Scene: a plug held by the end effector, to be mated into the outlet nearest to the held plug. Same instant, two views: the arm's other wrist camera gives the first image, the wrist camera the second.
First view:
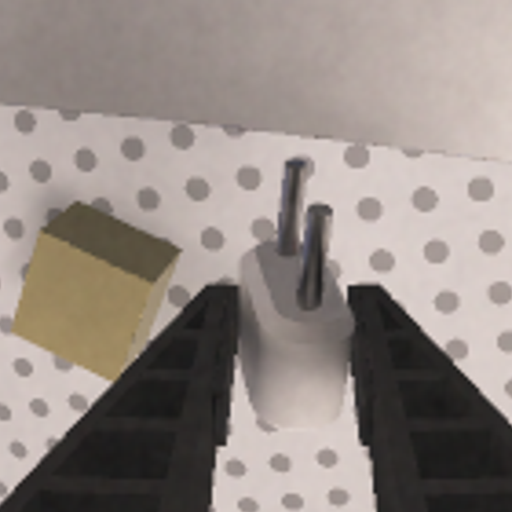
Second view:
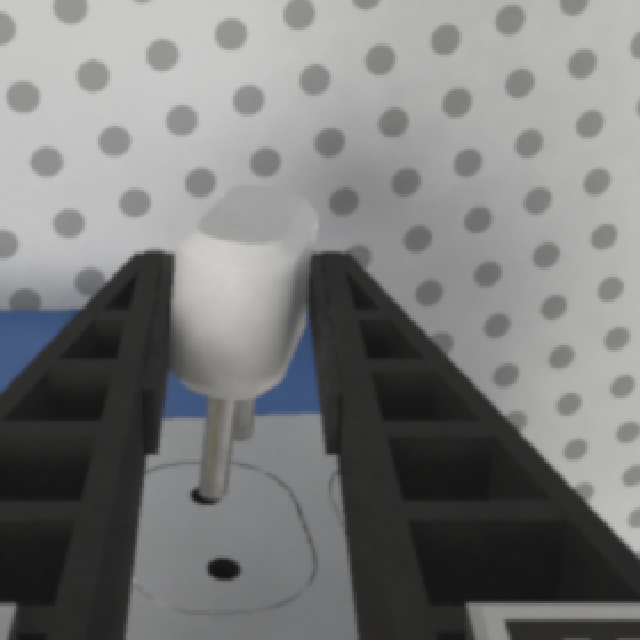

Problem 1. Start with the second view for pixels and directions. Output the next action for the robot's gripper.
Swing the plug's back end 5° towards the camera, pivoting on its leading end. Roll it 23° counterclockwise, as seen from its back end. Move the plug 1.0 mm left and 4.1 mm away from the camera. Then push it straight in.
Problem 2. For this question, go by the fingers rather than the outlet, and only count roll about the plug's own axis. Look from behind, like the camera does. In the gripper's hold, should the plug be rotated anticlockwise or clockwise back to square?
It should be rotated anticlockwise by 12 degrees.
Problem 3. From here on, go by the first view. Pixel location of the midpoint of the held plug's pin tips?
[307, 183]
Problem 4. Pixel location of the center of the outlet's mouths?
[320, 85]
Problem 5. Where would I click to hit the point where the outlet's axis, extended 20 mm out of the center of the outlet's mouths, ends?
[310, 196]
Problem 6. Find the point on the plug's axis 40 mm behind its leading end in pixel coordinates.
[285, 375]
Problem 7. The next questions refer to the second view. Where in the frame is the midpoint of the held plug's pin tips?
[226, 463]
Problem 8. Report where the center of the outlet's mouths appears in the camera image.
[214, 530]
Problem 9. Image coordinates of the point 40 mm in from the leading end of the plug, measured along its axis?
[252, 221]
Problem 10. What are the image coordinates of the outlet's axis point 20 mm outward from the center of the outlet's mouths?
[222, 428]
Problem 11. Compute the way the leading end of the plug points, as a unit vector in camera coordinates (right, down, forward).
[-0.10, 0.95, 0.30]
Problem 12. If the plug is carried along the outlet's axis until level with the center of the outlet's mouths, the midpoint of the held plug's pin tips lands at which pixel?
[219, 547]
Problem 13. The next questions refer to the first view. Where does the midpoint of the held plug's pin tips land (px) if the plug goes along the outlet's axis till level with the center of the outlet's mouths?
[315, 90]
